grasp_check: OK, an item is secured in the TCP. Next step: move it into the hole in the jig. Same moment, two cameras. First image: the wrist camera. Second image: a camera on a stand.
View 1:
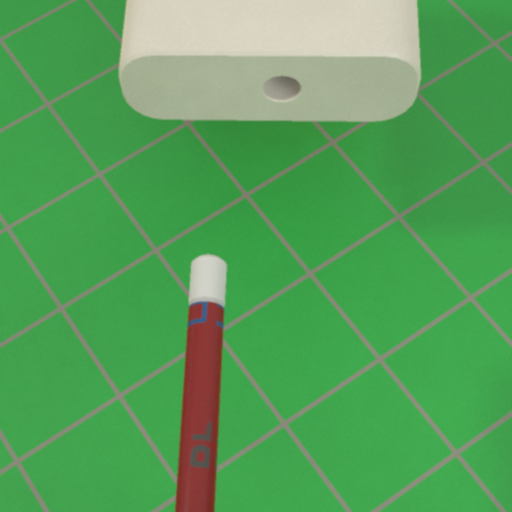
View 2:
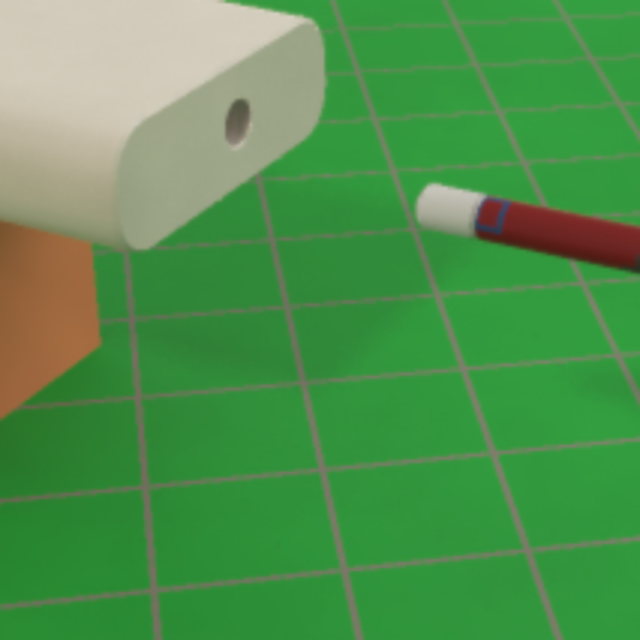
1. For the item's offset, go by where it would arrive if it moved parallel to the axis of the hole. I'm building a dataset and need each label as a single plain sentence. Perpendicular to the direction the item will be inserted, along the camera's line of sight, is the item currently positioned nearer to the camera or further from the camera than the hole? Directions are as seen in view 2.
It is positioned nearer to the camera.
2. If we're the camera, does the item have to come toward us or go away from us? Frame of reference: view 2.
away from us
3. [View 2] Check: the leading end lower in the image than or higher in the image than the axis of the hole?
lower
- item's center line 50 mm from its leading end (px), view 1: (195, 499)
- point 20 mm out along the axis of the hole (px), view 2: (339, 144)
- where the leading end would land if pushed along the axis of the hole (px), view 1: (219, 89)
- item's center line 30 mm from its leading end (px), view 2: (593, 240)
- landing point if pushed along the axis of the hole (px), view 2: (193, 153)
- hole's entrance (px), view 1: (281, 89)
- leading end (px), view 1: (209, 260)
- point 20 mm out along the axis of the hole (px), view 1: (280, 164)
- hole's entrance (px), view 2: (238, 123)
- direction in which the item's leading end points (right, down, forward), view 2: [-0.92, -0.20, 0.35]
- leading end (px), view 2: (423, 205)
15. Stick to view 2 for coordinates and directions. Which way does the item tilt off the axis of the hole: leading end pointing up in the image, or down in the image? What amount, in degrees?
down, 1°
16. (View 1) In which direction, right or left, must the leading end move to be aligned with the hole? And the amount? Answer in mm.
right, 14.2 mm
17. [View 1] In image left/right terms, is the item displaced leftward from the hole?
Yes
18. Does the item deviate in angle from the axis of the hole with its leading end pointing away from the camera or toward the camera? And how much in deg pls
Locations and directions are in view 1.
away, 1°
